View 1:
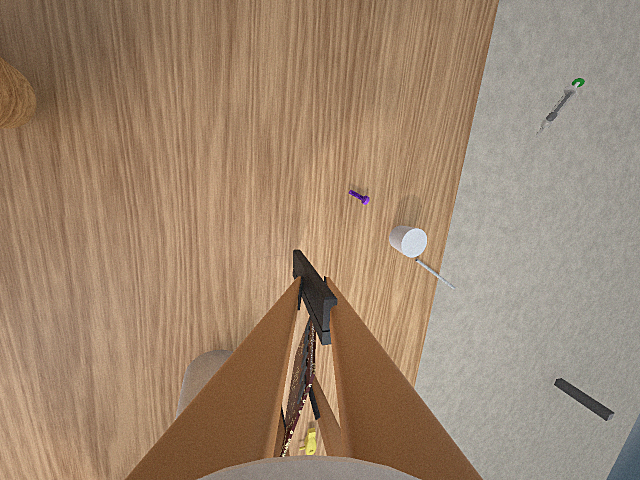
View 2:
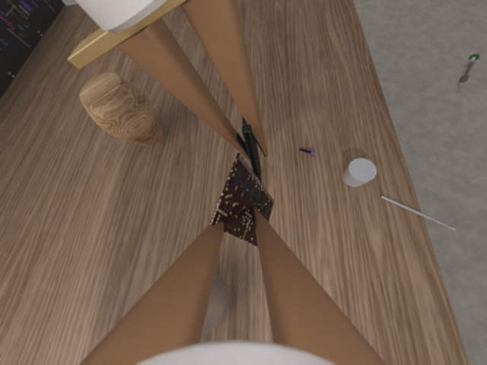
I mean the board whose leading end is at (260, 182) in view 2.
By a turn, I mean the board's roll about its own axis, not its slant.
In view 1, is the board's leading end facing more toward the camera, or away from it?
Toward

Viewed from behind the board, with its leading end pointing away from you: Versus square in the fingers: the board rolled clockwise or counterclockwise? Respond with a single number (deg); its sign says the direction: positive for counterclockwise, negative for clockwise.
+26.7

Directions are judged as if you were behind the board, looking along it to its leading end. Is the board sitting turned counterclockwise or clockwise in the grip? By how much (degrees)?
Counterclockwise, 26.7 degrees
